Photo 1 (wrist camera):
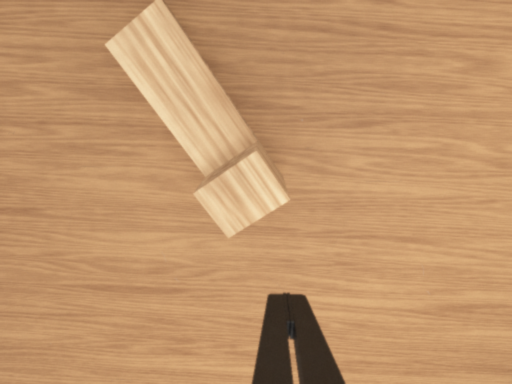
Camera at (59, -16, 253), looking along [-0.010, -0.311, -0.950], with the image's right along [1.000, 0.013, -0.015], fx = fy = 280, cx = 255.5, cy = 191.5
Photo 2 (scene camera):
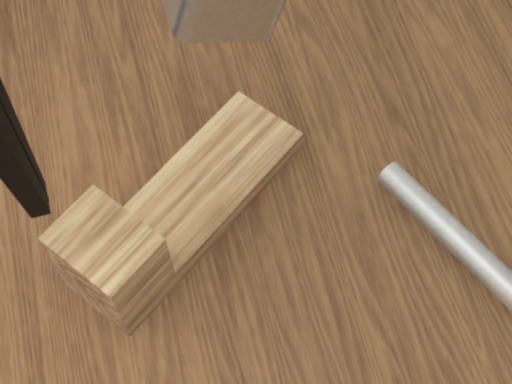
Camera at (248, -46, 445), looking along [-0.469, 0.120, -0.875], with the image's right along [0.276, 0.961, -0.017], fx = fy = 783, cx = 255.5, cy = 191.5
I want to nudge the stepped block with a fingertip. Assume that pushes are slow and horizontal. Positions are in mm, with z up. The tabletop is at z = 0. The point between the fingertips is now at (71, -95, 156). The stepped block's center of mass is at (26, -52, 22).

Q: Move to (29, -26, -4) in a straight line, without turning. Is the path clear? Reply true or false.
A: false
